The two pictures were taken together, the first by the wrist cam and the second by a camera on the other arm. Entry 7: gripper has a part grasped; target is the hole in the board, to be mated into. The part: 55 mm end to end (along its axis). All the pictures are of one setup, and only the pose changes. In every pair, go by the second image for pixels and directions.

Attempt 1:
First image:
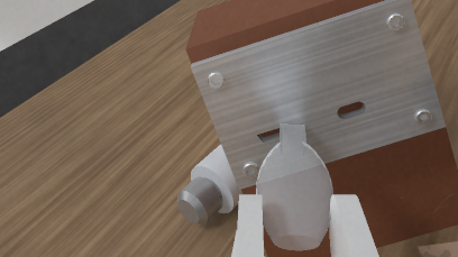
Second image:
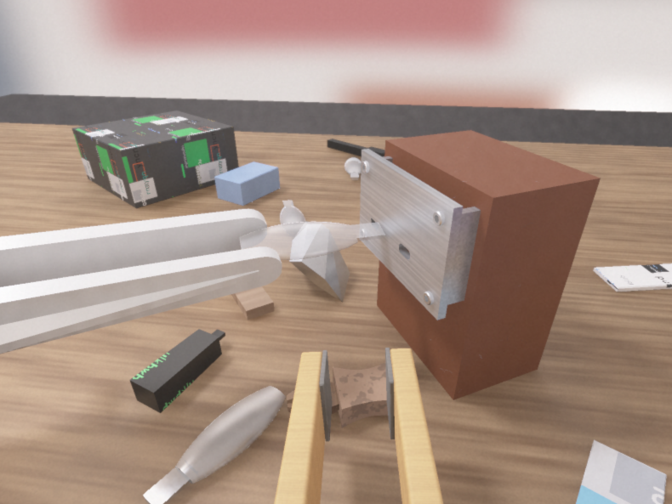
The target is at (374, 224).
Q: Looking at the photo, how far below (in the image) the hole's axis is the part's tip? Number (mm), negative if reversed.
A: 3
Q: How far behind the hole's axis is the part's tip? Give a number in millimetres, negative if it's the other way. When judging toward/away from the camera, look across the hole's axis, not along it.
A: -6
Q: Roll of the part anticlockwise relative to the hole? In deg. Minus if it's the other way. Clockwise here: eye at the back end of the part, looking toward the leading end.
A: -19
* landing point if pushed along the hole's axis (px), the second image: (382, 230)

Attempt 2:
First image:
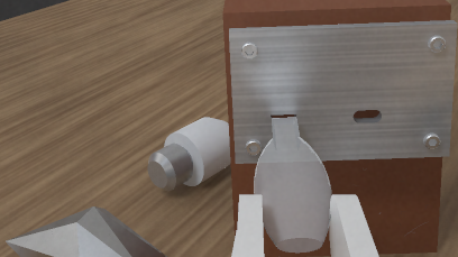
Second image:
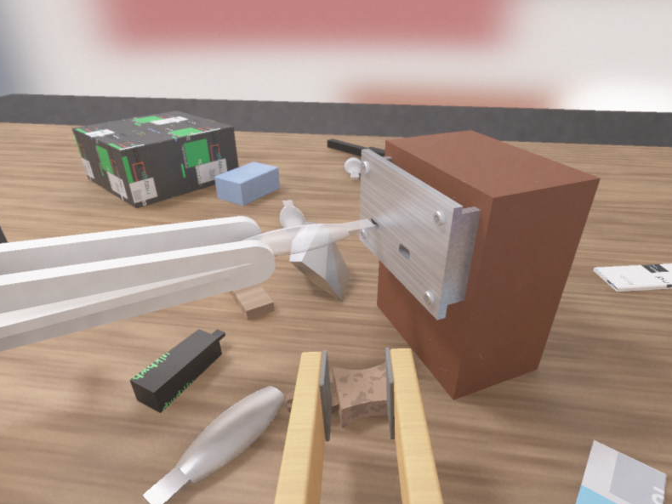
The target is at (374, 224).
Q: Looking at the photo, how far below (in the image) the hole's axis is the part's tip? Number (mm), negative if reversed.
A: 0
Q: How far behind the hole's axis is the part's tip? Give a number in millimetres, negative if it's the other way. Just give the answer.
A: 0
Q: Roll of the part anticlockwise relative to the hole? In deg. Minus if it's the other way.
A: 0
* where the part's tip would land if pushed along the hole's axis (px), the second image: (374, 224)

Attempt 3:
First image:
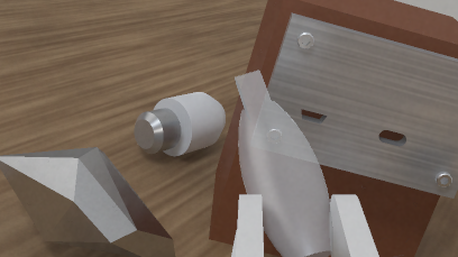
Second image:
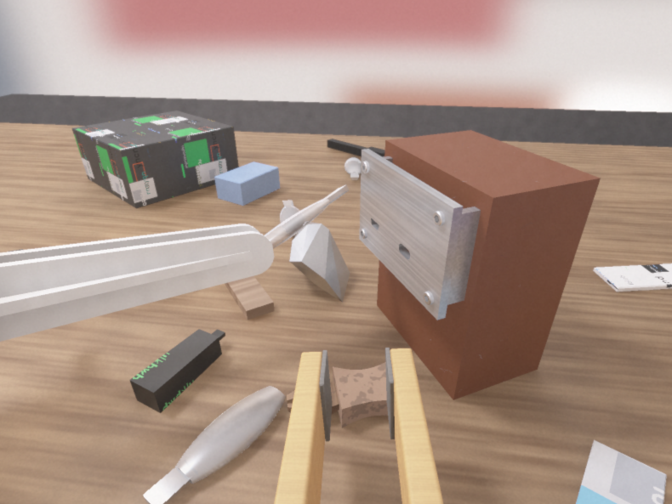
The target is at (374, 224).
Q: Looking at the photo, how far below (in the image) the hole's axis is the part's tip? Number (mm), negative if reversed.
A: -17
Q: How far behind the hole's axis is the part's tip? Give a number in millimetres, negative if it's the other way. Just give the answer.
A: 16
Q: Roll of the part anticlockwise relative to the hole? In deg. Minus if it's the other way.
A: 28
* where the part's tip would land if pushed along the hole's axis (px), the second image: (353, 187)

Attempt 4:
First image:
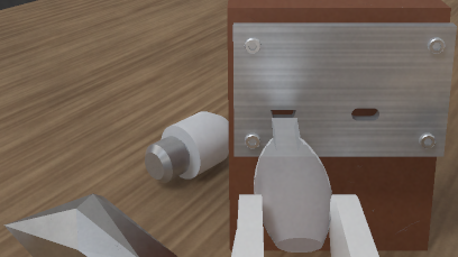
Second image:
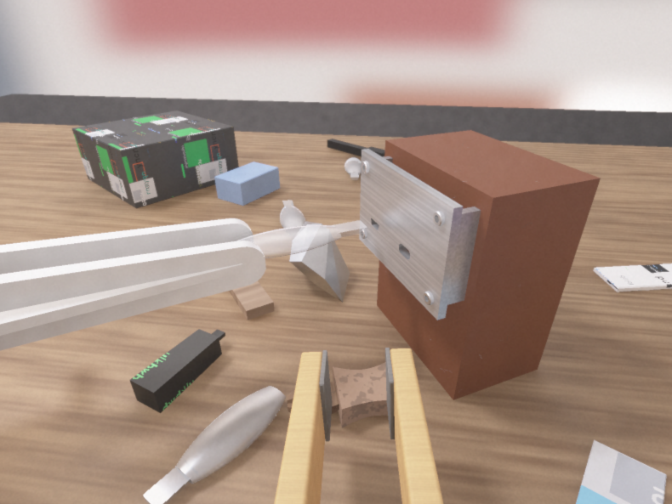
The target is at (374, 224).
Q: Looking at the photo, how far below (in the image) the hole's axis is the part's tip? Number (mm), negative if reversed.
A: 0
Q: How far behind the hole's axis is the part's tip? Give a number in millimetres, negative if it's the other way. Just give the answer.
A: 0
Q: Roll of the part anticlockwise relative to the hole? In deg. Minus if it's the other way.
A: 0
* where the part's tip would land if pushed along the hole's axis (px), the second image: (374, 224)
